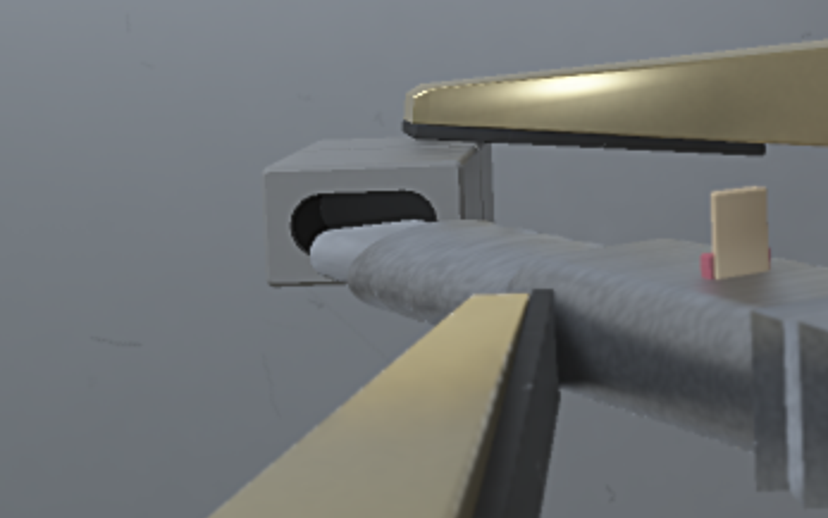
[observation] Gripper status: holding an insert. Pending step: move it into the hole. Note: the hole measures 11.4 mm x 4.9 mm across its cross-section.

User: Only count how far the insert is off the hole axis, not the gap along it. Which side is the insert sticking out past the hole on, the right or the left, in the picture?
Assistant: right
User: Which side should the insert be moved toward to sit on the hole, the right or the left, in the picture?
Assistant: left
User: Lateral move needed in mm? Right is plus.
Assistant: -2.3 mm
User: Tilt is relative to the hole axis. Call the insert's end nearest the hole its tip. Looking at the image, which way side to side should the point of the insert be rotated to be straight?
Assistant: Right
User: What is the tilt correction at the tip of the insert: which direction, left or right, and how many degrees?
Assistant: Right, 34.5°
